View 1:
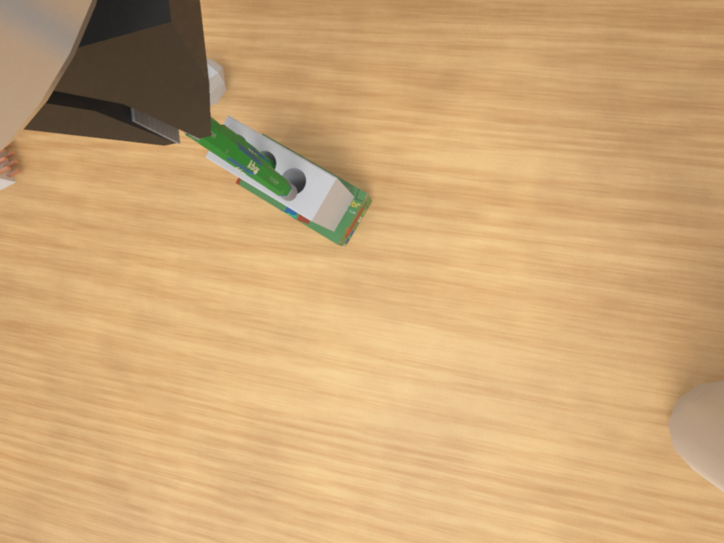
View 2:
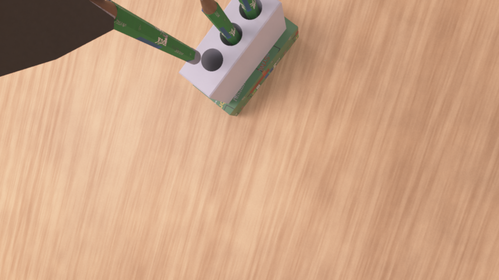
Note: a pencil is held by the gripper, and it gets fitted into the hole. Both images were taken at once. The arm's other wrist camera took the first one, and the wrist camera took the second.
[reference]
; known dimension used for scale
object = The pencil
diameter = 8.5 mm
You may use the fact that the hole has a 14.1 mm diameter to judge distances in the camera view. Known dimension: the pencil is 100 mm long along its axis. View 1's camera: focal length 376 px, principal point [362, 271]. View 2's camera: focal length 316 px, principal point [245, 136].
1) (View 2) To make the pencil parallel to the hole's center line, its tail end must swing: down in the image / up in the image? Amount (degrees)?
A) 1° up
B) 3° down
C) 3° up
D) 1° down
C
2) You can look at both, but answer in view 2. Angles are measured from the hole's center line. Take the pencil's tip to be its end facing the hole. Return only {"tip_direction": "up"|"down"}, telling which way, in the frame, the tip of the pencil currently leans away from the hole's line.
{"tip_direction": "up"}
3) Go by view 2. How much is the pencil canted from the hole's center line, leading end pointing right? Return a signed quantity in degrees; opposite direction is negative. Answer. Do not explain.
0
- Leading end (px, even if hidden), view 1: [289, 193]
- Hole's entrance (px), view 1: [293, 181]
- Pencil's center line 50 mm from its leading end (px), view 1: [247, 162]
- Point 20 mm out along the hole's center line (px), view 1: [278, 171]
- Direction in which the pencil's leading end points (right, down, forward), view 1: [0.12, 0.02, 0.99]
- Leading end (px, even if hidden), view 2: [194, 57]
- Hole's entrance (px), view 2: [212, 59]
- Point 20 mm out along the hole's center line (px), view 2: [201, 52]
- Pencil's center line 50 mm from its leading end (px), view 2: [156, 37]
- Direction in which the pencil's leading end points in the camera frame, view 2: [0.18, -0.07, 0.98]
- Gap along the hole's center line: 8.5 mm
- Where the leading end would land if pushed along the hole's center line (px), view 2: [199, 60]
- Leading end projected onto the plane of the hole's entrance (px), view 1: [295, 196]
